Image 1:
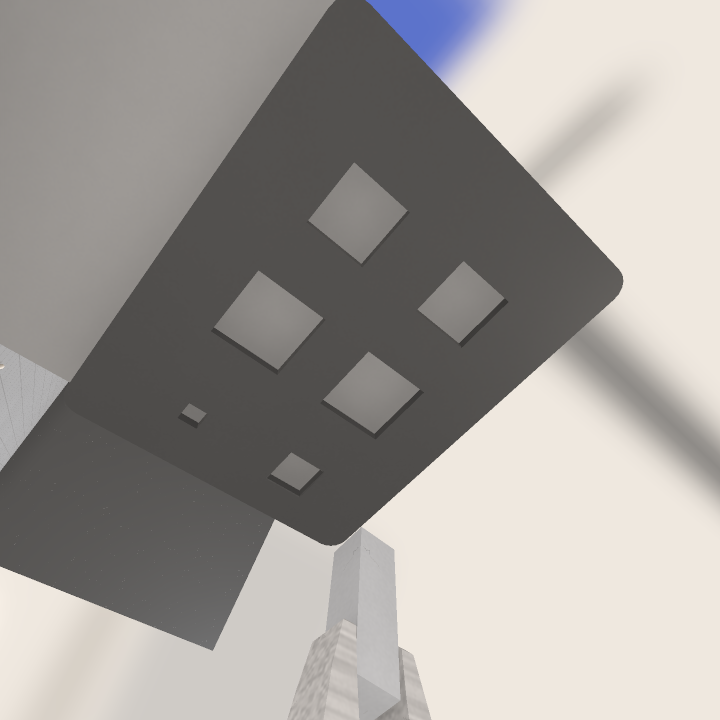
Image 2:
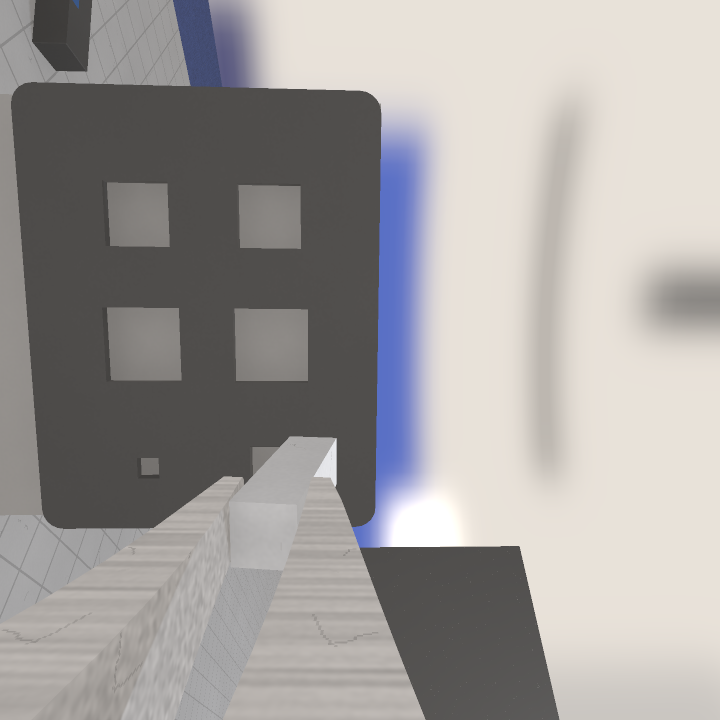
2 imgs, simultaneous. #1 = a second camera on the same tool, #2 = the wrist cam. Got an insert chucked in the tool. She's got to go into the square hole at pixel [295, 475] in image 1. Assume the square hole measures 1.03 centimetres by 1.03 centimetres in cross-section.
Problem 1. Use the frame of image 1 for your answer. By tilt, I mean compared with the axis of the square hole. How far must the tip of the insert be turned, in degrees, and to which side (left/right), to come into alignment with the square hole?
6.0 degrees, left
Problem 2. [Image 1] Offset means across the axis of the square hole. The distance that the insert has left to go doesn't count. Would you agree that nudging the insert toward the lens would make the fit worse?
Yes
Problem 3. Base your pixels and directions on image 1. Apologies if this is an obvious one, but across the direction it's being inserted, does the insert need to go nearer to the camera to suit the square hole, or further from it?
further
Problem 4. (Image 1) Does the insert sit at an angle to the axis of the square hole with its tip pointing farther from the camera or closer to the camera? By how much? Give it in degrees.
6.2° farther
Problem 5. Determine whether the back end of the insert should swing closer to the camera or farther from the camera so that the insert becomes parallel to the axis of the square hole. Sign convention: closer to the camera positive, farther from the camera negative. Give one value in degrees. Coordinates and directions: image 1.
-6.2
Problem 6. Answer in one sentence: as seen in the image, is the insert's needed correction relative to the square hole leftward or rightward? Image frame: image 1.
Its needed correction is leftward.
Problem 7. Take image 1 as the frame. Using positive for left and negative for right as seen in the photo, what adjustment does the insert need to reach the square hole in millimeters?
+15.7 mm
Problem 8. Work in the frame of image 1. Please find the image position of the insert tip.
[364, 550]
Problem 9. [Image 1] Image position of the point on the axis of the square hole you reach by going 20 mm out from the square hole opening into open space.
[291, 536]
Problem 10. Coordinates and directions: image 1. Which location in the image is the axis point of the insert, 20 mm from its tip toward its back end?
[361, 633]
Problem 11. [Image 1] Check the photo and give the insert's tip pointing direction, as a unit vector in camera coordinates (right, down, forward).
[0.03, -0.38, 0.93]
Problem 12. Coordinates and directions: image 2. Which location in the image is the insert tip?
[313, 460]
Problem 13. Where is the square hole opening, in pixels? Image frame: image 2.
[272, 467]
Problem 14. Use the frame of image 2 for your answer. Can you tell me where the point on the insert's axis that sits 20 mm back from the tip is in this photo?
[286, 500]
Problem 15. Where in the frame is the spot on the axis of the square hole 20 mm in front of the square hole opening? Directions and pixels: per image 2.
[259, 501]
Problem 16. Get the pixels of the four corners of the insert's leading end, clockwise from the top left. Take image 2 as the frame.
[290, 436], [336, 437], [336, 483], [290, 481]
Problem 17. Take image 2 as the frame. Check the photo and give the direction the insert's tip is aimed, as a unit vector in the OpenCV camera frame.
[0.11, -0.12, 0.99]
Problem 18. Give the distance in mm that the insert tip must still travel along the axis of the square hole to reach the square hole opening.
25.6 mm
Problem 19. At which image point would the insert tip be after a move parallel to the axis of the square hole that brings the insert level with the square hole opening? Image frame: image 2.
[319, 425]
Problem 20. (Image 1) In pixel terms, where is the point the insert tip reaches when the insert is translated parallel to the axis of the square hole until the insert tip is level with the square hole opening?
[356, 470]
